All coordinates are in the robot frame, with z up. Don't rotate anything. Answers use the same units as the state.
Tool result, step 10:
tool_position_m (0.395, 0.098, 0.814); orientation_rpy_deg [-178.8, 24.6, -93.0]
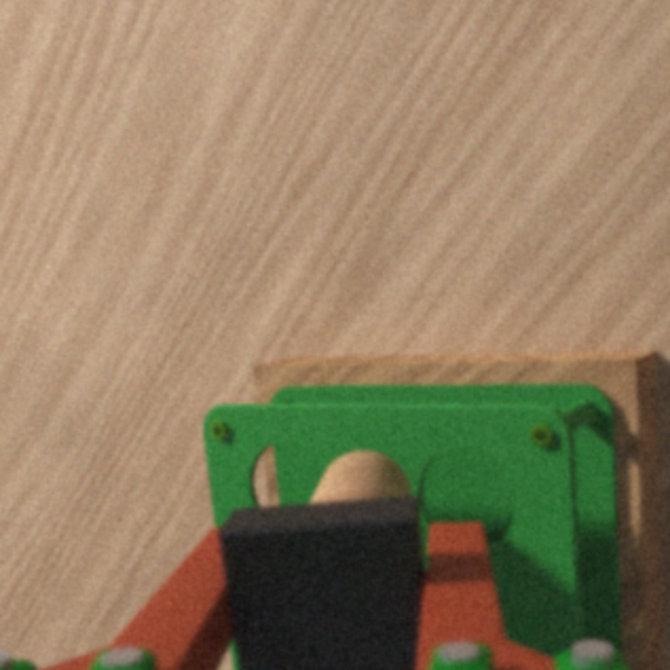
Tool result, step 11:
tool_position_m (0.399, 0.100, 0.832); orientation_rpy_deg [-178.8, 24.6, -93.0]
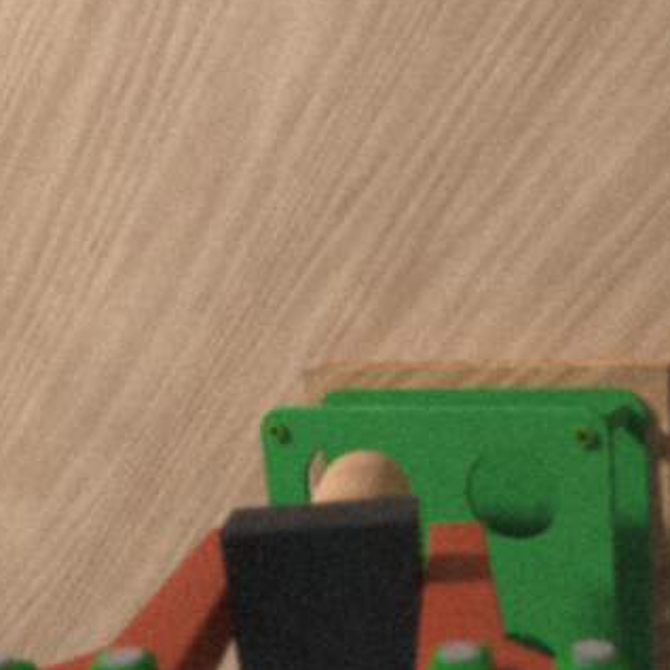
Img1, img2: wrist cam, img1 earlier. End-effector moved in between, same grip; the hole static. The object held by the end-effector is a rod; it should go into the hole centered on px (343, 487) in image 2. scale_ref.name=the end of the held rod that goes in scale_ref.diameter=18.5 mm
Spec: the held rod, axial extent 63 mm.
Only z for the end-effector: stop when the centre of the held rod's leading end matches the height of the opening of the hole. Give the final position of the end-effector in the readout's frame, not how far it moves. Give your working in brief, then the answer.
Now at (0.399, 0.100, 0.832)
Move by (0.000, 0.000, -0.026)
x: 0.399 + 0.000 = 0.399
y: 0.100 + 0.000 = 0.100
z: 0.832 - 0.026 = 0.806
So: (0.399, 0.100, 0.806)

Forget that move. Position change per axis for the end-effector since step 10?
(0.004, 0.002, 0.018)

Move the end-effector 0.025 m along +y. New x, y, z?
(0.399, 0.125, 0.832)
